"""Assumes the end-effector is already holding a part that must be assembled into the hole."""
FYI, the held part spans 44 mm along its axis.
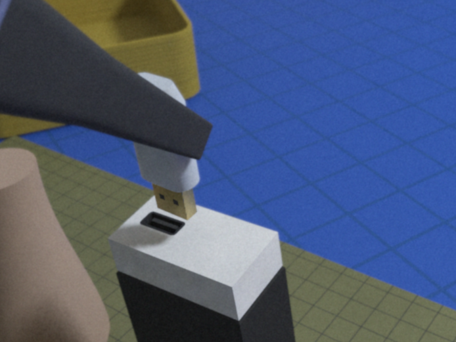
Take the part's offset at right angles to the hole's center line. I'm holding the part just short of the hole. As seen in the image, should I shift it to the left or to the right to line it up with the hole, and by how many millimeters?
To the left, 5.1 mm
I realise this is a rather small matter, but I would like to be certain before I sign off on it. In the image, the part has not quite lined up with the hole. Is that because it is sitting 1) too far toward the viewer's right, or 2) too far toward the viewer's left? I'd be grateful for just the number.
1
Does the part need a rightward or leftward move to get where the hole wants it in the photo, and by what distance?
Leftward, 5.1 mm
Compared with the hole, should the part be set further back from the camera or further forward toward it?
Further back
